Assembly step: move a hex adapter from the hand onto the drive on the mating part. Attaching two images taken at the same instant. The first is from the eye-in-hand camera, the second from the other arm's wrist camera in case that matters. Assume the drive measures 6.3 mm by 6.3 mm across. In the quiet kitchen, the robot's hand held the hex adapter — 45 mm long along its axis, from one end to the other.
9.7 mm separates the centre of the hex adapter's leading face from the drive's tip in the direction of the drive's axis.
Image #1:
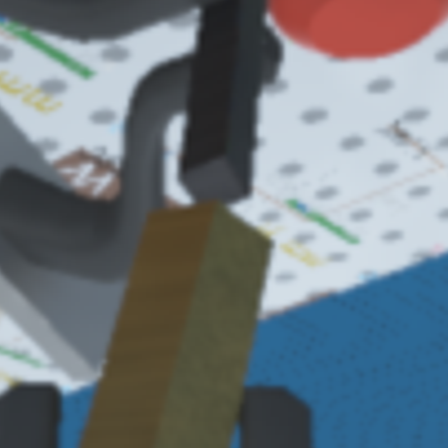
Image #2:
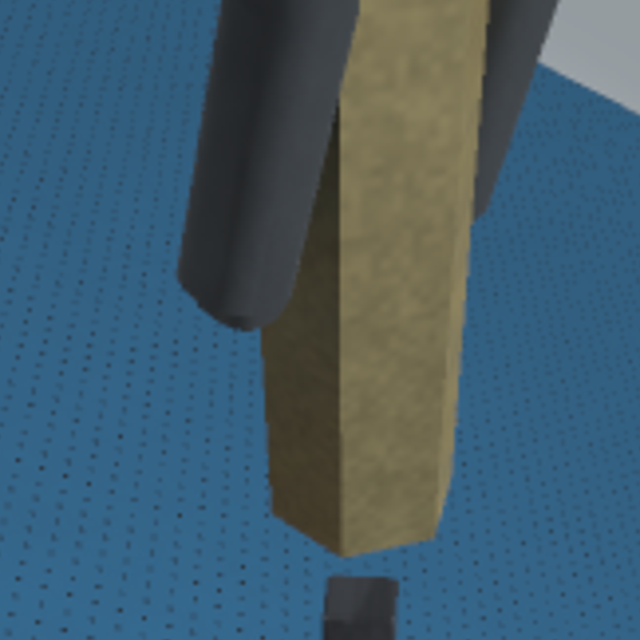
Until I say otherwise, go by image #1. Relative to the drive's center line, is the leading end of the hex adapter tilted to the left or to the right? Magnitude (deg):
Right, 6°
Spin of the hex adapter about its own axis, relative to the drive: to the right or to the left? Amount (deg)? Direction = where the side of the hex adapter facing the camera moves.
Right, 9°
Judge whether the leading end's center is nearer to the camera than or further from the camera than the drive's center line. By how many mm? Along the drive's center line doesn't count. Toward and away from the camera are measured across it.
0 mm
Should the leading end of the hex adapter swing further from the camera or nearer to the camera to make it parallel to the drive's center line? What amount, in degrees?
Further, 4°
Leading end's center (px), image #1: [206, 249]
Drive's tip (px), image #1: [214, 189]
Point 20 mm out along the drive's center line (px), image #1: [199, 319]
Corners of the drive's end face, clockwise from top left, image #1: [173, 179], [225, 158], [253, 199], [203, 219]
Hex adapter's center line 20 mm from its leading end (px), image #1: [168, 397]
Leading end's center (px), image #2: [362, 498]
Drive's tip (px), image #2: [361, 595]
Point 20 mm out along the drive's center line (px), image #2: [365, 379]
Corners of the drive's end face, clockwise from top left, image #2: [327, 572], [399, 575], [396, 620], [321, 616]
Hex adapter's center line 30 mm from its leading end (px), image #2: [366, 116]
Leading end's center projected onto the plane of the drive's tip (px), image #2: [360, 596]
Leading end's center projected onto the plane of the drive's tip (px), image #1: [213, 189]
